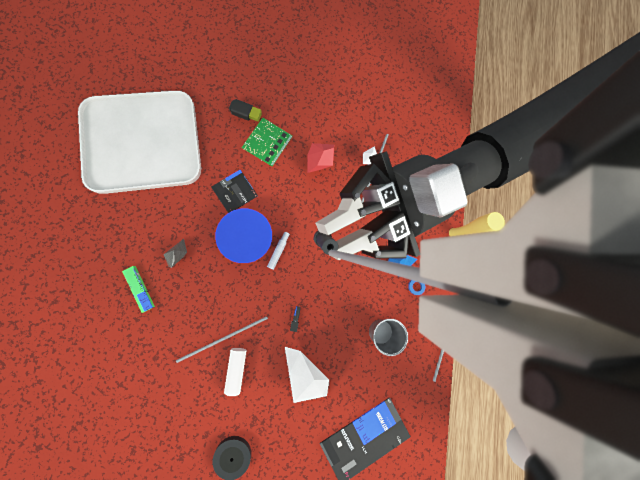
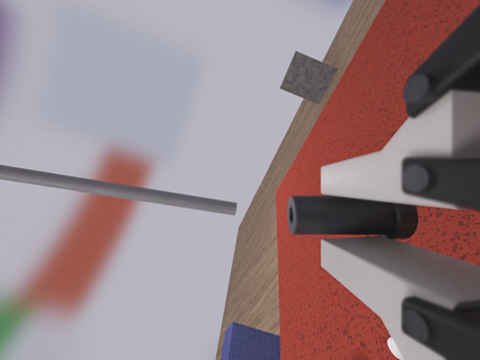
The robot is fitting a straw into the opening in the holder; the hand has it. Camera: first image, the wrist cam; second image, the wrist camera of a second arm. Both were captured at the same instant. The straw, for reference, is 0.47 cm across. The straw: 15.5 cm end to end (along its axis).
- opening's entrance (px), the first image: (330, 247)
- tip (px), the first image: (331, 252)
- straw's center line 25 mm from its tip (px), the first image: (340, 255)
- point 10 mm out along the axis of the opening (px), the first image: (333, 250)
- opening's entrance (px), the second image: (291, 214)
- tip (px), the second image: (235, 209)
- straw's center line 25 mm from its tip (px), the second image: (164, 197)
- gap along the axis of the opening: 19 mm
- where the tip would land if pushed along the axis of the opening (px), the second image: (289, 209)
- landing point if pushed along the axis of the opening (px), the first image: (326, 246)
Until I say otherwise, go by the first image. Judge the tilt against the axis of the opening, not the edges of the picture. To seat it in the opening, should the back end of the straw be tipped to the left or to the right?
left
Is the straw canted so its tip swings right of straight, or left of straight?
Left
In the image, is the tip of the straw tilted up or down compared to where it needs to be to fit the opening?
down
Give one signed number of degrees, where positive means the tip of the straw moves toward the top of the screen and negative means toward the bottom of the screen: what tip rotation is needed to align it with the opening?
11.3
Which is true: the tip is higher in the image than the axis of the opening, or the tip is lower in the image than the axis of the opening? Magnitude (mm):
1 mm higher
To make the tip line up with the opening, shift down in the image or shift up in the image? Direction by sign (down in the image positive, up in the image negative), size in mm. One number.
+1
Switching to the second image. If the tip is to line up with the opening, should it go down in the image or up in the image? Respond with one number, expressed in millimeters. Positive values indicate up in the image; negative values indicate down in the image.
-2
